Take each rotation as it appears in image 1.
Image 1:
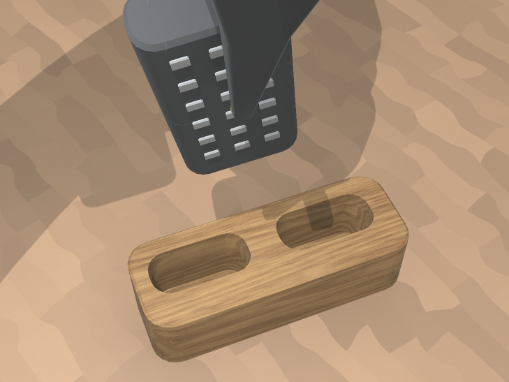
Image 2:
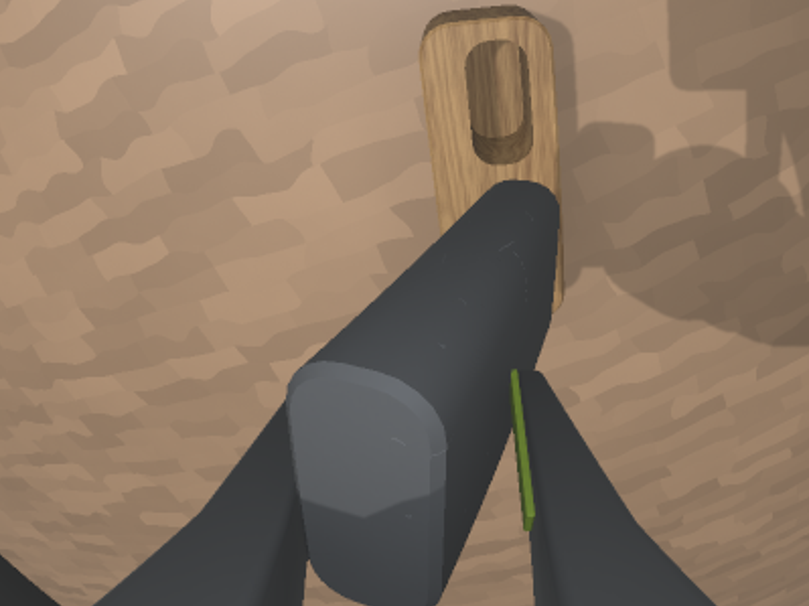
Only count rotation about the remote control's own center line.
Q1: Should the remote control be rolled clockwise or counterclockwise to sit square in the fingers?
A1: counterclockwise
